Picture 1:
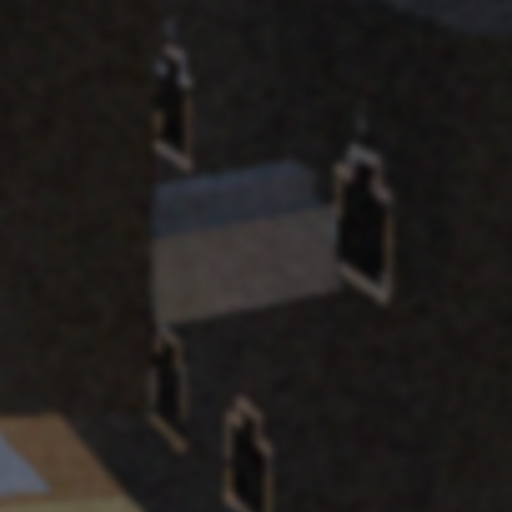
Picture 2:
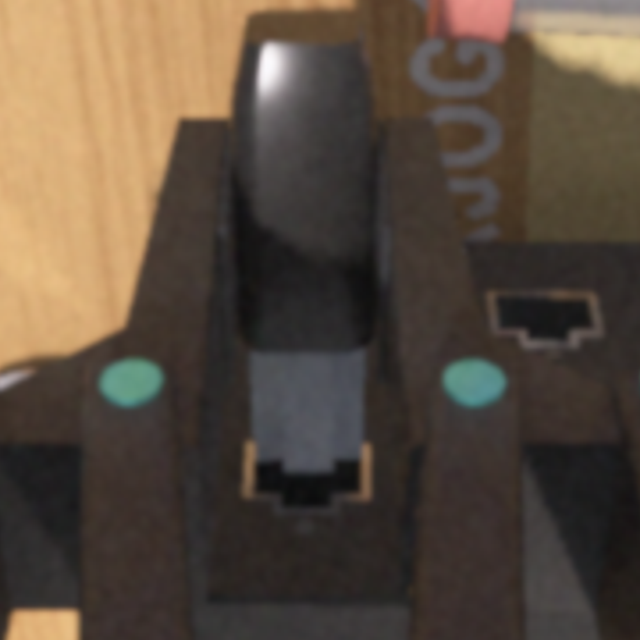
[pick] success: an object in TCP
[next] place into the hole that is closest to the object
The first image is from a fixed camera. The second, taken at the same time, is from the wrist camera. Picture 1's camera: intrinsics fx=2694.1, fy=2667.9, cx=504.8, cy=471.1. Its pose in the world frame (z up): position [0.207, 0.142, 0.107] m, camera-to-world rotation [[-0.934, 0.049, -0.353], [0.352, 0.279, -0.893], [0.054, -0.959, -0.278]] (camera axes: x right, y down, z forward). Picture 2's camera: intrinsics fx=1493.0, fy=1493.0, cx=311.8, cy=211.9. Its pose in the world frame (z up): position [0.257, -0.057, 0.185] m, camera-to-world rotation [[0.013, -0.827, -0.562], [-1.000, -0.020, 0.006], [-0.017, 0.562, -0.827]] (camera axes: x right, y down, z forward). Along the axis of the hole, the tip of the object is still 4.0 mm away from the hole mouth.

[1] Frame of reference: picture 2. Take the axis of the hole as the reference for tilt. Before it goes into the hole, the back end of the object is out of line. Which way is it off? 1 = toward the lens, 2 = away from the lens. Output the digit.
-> 2

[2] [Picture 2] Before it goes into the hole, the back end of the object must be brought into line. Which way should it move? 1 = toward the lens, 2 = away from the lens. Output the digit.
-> 1

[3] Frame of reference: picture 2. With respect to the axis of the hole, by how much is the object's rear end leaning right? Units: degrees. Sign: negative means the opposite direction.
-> -0.7

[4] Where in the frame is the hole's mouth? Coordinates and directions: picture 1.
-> (361, 232)

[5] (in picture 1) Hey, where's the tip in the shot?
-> (313, 233)

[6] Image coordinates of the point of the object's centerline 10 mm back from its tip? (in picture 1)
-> (190, 257)

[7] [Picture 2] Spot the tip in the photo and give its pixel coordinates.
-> (308, 443)

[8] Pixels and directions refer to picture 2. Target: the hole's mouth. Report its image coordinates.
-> (307, 471)

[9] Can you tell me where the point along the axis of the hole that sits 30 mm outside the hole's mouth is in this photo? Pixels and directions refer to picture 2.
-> (307, 248)

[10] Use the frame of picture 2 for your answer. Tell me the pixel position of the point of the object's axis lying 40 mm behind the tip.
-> (303, 96)

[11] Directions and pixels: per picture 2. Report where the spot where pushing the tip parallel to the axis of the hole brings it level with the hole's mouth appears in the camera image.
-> (309, 470)

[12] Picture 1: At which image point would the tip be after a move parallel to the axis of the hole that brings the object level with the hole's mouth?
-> (361, 232)

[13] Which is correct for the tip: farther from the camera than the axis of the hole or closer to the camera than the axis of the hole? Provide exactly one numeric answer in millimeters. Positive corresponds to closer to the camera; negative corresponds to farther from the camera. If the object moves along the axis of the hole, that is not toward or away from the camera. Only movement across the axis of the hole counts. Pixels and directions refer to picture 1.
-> -0.2

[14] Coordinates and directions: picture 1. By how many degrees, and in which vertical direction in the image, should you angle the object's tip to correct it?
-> 9.4° down

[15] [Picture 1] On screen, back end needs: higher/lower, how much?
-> Higher, 9.4°
